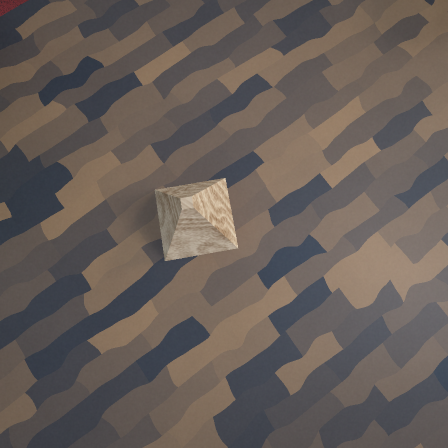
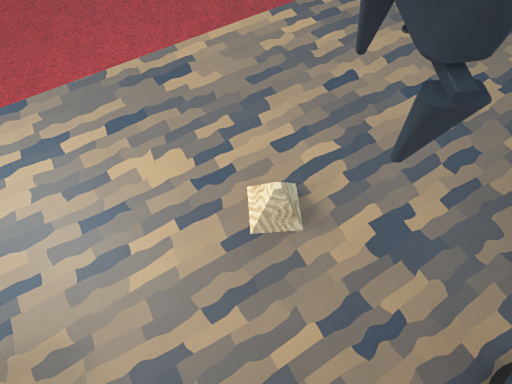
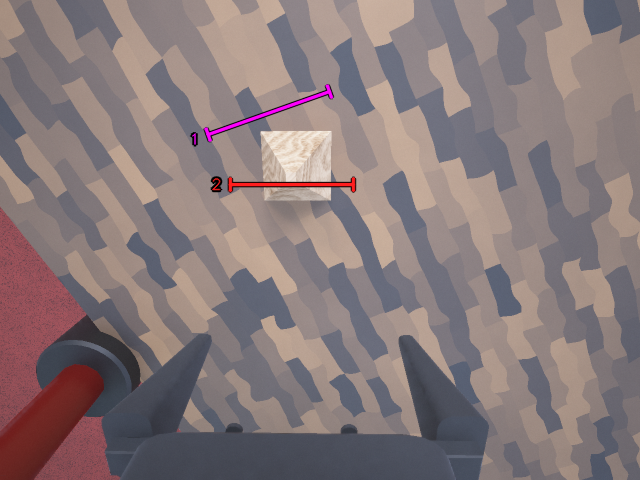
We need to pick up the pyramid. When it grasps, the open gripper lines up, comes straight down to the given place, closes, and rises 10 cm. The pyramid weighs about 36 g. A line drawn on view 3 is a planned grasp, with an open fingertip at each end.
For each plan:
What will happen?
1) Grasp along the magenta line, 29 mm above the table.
The fingers miss it, and close on air.
